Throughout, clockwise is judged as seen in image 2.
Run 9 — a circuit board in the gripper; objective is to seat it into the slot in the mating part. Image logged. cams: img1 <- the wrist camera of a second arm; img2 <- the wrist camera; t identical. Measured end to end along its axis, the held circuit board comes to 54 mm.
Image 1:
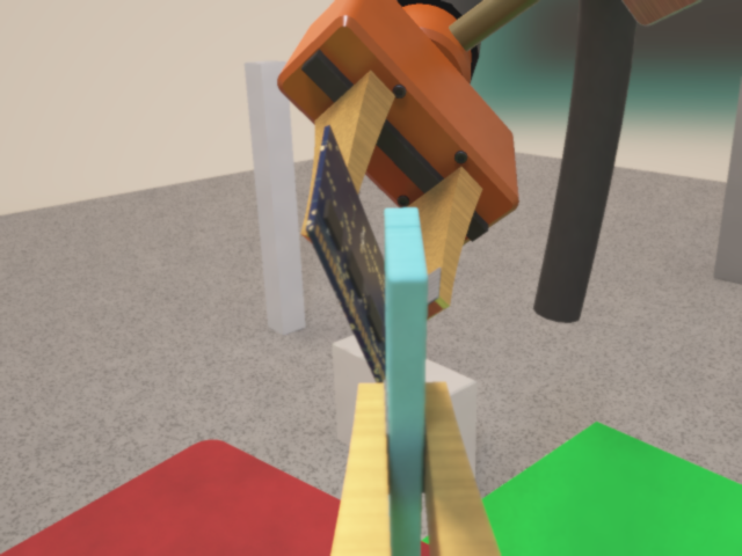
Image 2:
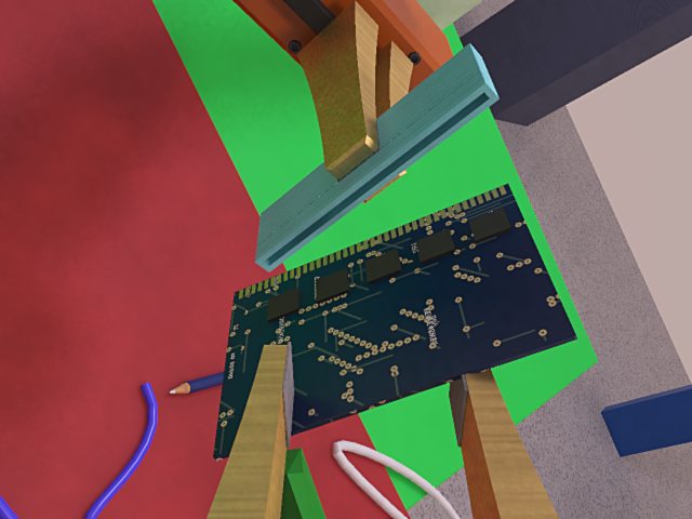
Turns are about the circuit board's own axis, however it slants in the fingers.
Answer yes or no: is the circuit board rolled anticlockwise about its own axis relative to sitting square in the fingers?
Yes
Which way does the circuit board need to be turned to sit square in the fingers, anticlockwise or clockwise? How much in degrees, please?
Clockwise, 25°
